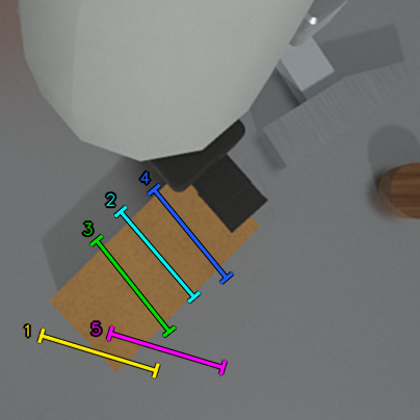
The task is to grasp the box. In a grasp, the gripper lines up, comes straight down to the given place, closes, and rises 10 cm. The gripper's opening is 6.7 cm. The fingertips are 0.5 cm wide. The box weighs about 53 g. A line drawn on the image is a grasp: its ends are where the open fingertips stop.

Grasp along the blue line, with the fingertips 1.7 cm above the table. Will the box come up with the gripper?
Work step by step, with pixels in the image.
Open fingertips: [154, 189] and [226, 278]
Way in: clear.
The fingers overlap it by 1.7 cm from their tips.
Width at the pads: 5.4 cm
Once gripped, the pads press on it head-on.
Weight: about 53 g
Center of mass: [155, 261], 2.6 cm horizontally from the middle of where it's gripped
The pads can hold that.
Answer: Yes
